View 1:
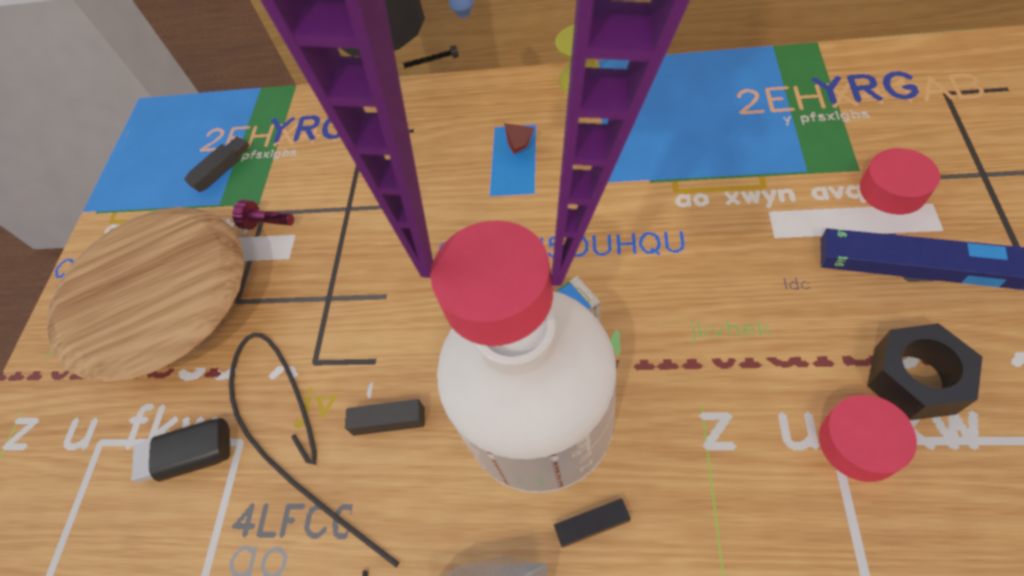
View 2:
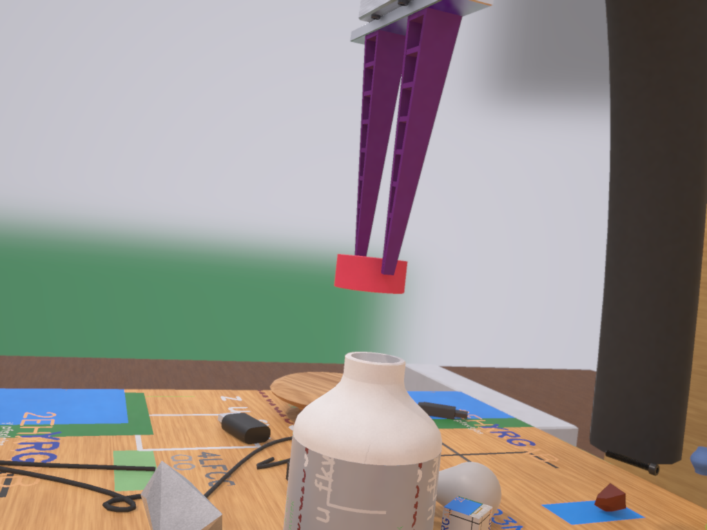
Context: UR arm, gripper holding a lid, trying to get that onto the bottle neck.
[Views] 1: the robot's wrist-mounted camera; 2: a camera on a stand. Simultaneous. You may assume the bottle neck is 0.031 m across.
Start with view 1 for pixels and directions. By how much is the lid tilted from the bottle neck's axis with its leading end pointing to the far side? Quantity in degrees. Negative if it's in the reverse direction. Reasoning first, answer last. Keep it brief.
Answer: If it were straight, the lid would be seen about 32° from end-on
It's seen about 32° from end-on
Its tail end leans 32 - 32 = 0°
=> 0
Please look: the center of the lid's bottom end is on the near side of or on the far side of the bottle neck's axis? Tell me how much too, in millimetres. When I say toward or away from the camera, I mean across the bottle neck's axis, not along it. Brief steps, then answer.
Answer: View 1: leading end at (497, 296), bottle neck at (513, 325)
View 2: leading end at (369, 289), bottle neck at (375, 357)
Let g be the gap along the axis, d the offset away from view 1's camera, and s the offset to the right in view 1
s ≈ -2.4 mm
In view 1 it looks 10.3 mm out along the axis: 0.48 g + 0.88 d + 0.01 s = 10.3
In view 2 it looks 33.5 mm out along the axis: 0.98 g + 0.12 d - 0.13 s = 33.5
Solving: g = 34.7 mm, d = -7.2 mm
=> Near side, 7.2 mm
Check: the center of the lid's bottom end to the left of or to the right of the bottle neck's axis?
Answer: Left
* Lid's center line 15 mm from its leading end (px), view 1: (490, 270)
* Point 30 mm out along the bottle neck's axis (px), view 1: (501, 283)
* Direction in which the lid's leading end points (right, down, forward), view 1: [0.13, 0.51, 0.85]
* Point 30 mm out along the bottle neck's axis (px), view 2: (381, 299)
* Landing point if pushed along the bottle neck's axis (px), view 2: (362, 357)
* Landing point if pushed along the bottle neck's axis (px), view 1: (511, 343)
